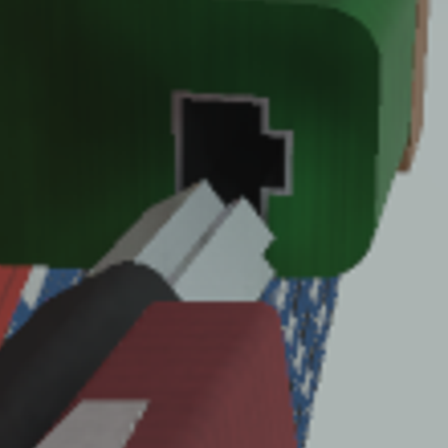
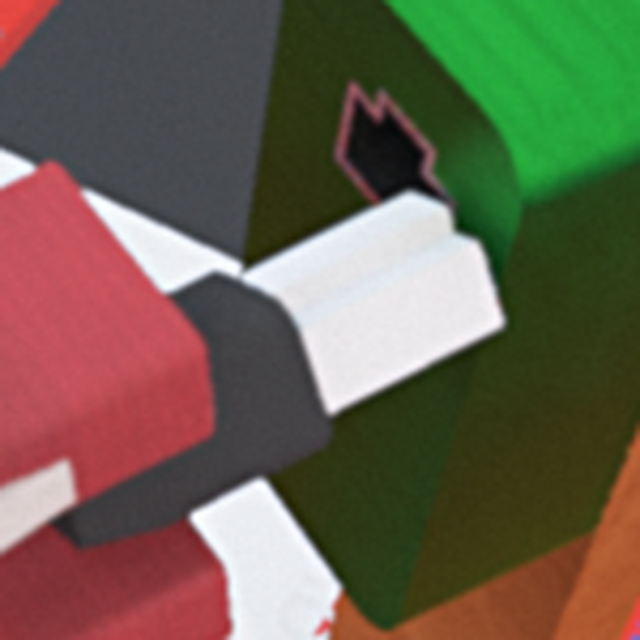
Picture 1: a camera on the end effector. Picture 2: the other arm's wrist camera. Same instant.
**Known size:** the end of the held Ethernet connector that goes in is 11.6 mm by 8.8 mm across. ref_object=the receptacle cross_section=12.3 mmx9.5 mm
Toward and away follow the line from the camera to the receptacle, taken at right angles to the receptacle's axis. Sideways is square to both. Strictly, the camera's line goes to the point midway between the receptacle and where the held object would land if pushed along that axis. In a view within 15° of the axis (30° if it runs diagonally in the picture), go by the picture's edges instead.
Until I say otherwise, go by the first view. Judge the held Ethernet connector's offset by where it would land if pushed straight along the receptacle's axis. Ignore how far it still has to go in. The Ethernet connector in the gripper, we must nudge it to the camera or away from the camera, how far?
To the camera, 8 mm.

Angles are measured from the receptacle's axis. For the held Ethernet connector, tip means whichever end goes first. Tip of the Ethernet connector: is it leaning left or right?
Right.

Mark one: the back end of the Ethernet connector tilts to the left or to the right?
left

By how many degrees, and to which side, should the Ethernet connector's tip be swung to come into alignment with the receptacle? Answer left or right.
5 degrees, left

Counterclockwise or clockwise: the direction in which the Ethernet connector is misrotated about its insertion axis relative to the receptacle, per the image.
counterclockwise

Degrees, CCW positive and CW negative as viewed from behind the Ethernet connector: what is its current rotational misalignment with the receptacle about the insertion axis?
36°

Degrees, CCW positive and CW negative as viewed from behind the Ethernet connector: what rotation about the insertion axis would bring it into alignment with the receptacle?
-36°
